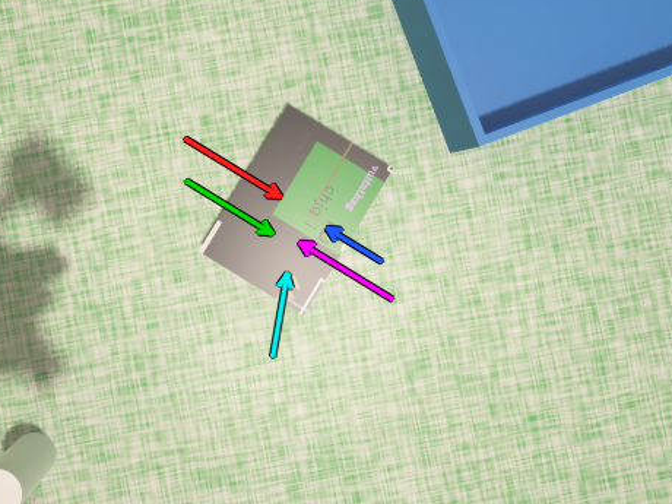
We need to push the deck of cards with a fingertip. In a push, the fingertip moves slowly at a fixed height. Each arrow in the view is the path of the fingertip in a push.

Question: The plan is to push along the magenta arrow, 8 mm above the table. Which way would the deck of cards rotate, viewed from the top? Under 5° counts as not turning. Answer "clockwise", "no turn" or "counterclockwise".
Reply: clockwise
